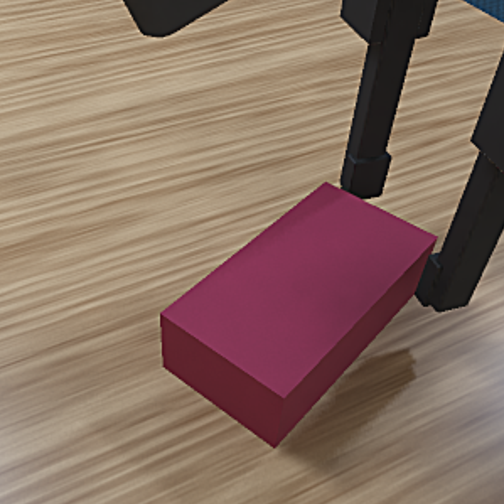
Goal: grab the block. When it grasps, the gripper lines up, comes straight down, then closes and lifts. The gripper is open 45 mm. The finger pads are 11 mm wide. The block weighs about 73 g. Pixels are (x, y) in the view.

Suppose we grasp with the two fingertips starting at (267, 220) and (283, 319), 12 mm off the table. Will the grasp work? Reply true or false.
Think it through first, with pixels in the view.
Way in: a finger hits the block at (314, 304).
Answer: false
